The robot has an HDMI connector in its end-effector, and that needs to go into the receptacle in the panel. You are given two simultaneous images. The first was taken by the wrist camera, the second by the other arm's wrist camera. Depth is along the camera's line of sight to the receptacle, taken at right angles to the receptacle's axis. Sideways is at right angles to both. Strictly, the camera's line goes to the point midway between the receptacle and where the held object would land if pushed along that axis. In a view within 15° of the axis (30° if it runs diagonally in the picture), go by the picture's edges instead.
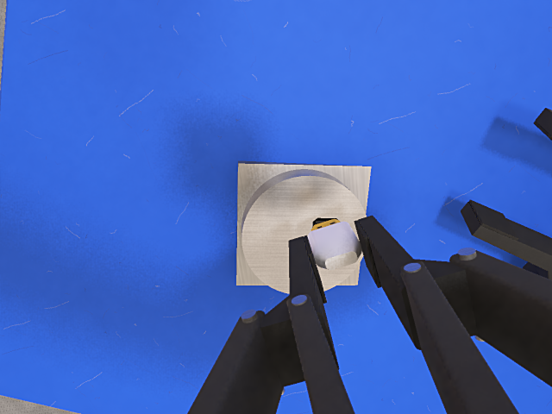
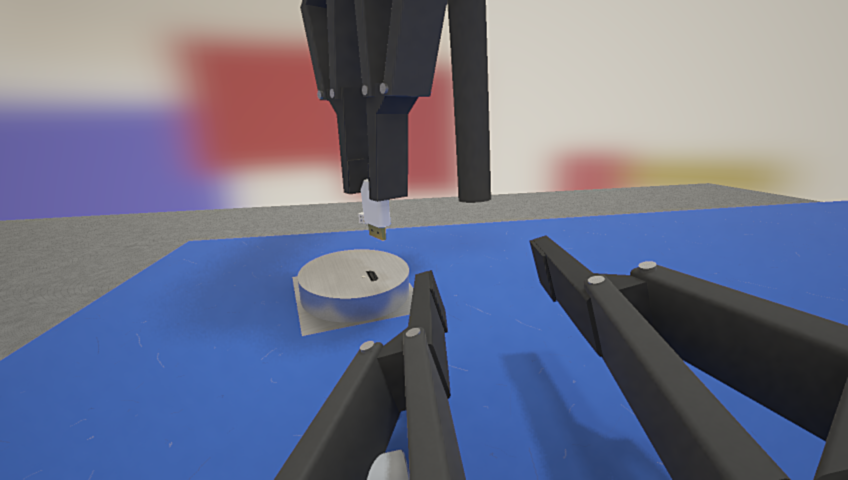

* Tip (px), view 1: (325, 225)
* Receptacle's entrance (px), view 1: (326, 222)
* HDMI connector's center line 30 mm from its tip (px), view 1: (339, 255)
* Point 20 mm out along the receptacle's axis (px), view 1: (335, 236)
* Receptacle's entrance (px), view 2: (372, 275)
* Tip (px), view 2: (378, 237)
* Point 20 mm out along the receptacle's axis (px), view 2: (371, 245)
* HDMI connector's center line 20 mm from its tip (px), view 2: (375, 205)
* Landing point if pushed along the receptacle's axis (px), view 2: (380, 270)
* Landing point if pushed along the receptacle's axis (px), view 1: (316, 211)
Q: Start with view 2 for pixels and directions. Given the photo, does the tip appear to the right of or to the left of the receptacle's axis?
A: Right
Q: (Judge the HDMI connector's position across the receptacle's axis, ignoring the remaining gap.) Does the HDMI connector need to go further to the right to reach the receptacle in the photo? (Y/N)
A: N
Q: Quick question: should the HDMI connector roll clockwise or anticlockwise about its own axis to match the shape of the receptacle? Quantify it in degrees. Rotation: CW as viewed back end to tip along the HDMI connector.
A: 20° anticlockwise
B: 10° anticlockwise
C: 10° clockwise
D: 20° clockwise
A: D
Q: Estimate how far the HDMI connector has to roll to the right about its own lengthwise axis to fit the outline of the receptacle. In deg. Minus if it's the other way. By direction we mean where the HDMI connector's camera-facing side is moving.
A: -20
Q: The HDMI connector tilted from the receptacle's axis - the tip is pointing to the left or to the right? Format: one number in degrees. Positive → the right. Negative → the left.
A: 4
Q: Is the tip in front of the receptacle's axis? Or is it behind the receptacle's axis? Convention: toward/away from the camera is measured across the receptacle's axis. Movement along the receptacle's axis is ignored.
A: Behind
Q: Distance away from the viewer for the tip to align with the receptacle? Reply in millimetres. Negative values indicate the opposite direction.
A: -6.9
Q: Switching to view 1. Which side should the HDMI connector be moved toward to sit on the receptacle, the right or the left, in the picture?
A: right
